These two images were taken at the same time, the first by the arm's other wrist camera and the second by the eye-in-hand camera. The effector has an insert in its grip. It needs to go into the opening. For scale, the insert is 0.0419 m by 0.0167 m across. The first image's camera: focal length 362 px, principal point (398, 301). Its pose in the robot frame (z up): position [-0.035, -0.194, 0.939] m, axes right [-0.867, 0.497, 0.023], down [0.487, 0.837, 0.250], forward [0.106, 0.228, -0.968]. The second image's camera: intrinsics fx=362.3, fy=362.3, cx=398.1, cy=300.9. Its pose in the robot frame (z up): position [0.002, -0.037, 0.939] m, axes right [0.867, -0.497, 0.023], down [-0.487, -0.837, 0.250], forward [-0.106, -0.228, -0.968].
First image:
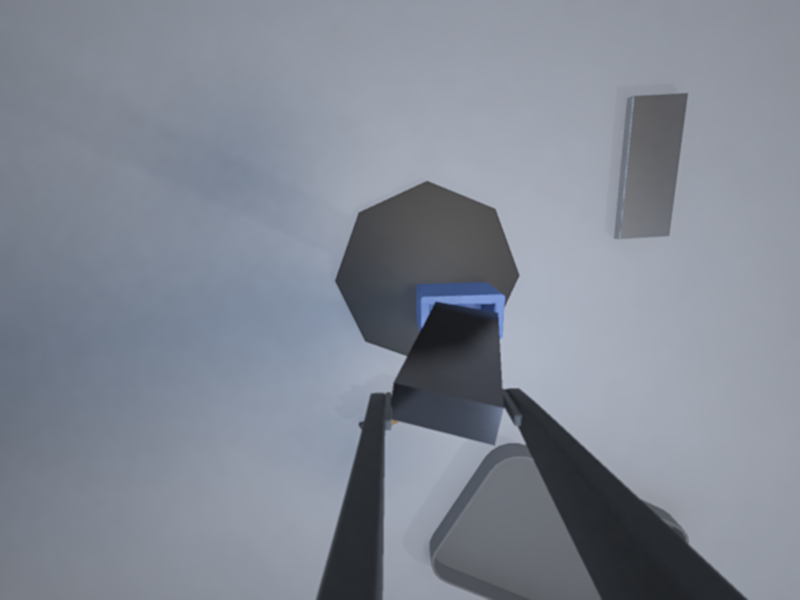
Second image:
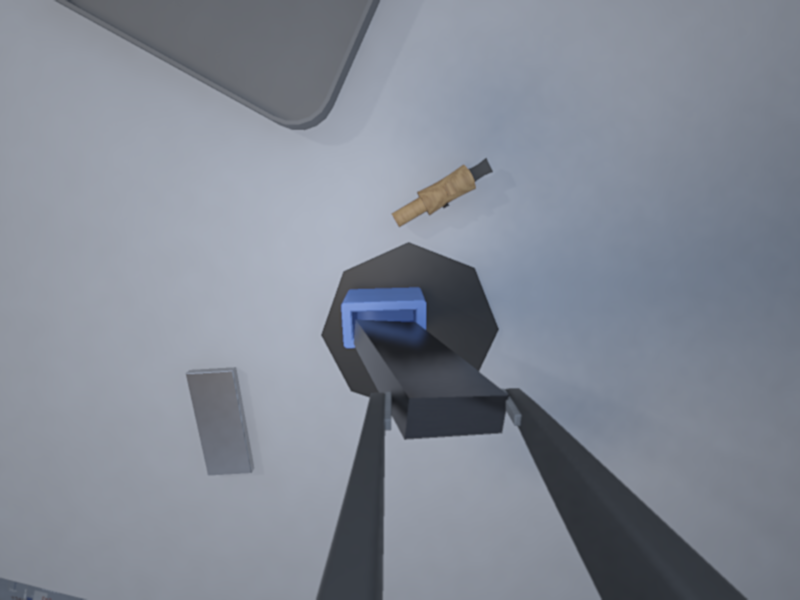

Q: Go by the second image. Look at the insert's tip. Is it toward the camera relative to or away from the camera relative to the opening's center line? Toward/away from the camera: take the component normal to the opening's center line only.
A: away
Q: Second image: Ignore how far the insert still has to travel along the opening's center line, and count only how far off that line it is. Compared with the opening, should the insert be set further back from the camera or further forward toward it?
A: Further forward
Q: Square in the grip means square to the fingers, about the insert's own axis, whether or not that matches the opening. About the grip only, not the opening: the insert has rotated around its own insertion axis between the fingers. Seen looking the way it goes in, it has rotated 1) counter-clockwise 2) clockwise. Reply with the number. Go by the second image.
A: 2
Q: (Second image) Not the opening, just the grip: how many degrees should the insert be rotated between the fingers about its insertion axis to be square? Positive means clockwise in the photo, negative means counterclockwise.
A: -8°
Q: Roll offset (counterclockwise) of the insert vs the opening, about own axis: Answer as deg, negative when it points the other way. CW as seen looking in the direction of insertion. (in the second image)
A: -8
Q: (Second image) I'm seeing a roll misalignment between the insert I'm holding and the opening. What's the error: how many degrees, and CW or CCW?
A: 8° CW
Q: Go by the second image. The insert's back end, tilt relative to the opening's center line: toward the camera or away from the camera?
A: toward
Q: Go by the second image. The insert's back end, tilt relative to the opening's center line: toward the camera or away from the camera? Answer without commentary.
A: toward
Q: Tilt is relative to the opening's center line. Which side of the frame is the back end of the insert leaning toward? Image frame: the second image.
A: Right
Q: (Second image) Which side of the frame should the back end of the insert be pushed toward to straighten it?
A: Left
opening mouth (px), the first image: (462, 318)
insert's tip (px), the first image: (464, 318)
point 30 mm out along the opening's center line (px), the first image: (472, 333)
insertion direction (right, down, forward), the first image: [-0.02, -0.25, 0.97]
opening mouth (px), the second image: (384, 324)
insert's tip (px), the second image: (385, 332)
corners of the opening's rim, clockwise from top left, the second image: (351, 312), (416, 310), (416, 337), (352, 339)
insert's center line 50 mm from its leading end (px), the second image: (407, 358)
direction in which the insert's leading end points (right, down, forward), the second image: [-0.28, -0.20, 0.94]
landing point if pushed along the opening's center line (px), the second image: (385, 328)
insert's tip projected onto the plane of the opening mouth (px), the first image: (461, 314)
